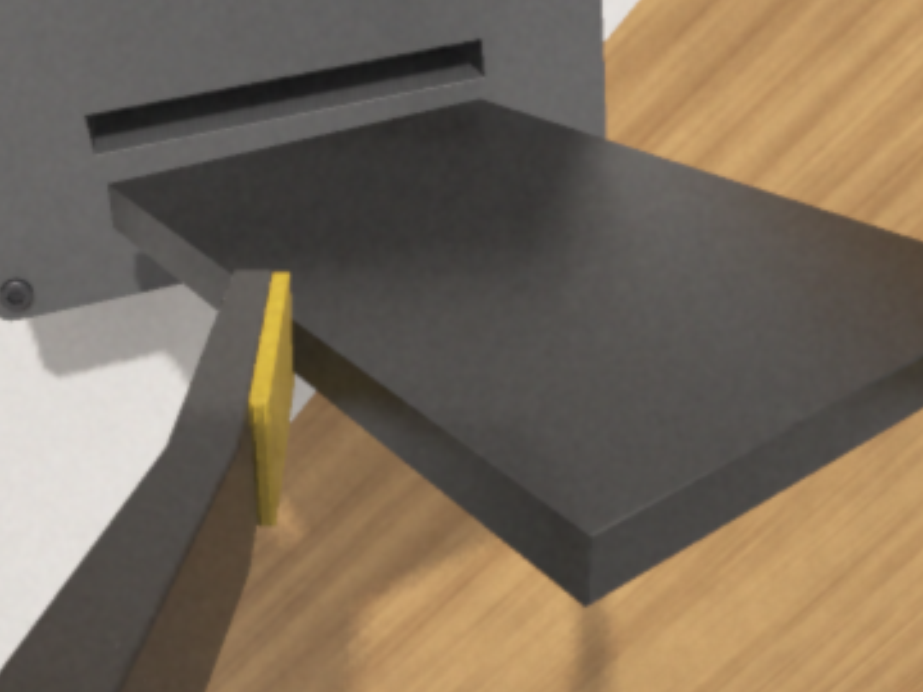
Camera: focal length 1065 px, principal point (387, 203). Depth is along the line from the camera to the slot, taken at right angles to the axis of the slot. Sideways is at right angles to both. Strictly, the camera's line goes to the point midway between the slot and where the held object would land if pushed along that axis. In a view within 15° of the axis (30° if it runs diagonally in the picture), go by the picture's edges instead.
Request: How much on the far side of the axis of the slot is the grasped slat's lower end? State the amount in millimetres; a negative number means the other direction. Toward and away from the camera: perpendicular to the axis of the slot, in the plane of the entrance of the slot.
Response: 5.1
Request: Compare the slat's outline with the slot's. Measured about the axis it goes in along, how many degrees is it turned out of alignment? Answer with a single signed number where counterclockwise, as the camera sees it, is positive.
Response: -7 degrees
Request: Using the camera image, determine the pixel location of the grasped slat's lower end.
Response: (313, 156)
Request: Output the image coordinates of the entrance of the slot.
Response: (292, 96)
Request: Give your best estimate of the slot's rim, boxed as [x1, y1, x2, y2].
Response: [84, 39, 484, 155]
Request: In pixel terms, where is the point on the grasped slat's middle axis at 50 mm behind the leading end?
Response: (515, 253)
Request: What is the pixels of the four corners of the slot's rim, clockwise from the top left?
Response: (84, 116), (481, 39), (484, 77), (94, 155)
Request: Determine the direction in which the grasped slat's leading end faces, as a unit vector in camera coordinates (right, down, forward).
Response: [-0.57, -0.28, 0.77]
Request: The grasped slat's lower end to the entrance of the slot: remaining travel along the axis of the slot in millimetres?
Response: 15.7 mm
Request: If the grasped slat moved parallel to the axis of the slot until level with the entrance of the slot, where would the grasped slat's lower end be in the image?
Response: (297, 124)
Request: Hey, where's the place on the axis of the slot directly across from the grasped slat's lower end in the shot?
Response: (308, 126)
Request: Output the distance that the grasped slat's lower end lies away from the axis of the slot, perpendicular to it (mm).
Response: 5.3 mm
